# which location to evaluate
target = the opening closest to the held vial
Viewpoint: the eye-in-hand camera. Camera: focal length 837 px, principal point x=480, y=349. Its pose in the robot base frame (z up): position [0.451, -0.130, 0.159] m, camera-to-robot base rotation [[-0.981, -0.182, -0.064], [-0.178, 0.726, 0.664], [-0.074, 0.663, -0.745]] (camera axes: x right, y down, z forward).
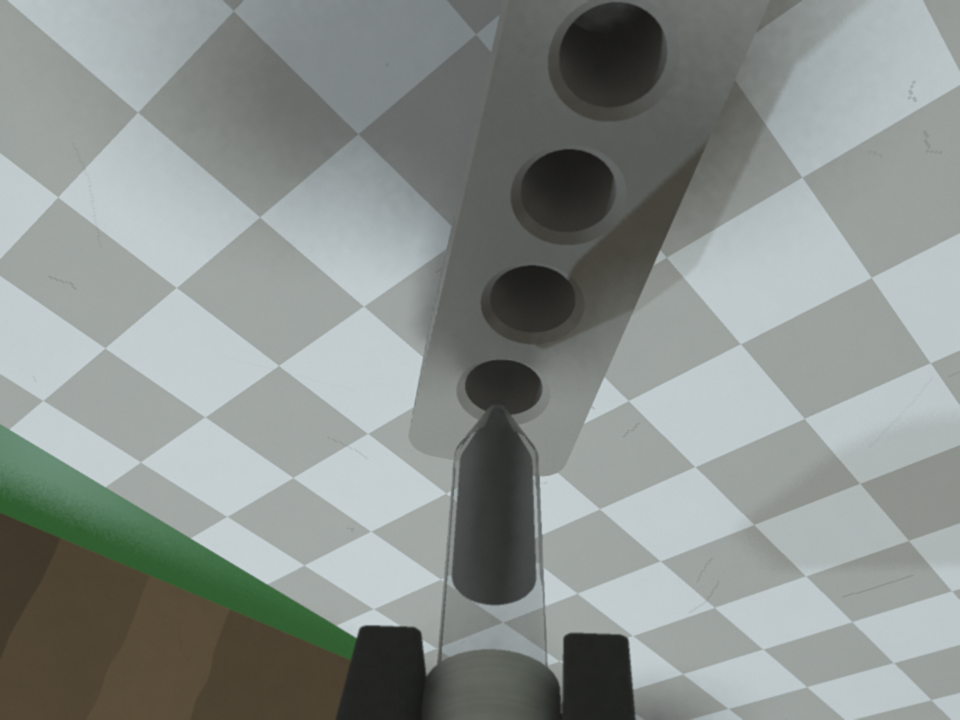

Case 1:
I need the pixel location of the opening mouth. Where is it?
x=503, y=393

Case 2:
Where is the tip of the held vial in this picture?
x=497, y=412

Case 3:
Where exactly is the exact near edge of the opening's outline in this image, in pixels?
x=505, y=364

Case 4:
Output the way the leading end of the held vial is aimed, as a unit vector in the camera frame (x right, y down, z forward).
[0.03, -0.57, 0.82]

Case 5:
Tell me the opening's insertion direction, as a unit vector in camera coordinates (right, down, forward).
[0.07, -0.66, 0.74]

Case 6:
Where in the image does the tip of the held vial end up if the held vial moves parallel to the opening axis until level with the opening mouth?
x=500, y=376

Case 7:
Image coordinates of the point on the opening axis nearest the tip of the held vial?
x=500, y=429

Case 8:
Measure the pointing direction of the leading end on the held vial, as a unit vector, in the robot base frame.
[0.02, 0.13, -0.99]

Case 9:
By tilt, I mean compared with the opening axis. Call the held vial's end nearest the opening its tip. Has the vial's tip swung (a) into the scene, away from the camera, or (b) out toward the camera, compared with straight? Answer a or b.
a

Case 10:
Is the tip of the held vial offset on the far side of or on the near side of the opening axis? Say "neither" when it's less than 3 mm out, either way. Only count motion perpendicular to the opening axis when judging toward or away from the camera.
Near side

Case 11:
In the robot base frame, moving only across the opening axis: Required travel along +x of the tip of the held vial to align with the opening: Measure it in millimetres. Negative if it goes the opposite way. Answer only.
-2

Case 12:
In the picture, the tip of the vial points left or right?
left

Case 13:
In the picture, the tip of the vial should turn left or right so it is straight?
right

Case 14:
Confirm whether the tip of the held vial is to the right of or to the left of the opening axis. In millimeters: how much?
Left, 1 mm

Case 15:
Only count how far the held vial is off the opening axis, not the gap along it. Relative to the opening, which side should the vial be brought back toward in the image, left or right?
Right

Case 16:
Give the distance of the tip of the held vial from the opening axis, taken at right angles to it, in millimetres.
5 mm
